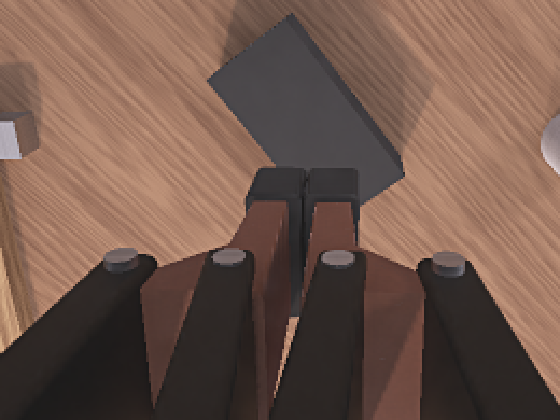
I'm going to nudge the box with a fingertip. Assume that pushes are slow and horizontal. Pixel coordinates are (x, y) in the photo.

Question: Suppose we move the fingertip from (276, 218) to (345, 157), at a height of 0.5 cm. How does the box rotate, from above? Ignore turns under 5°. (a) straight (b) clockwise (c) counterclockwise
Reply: c
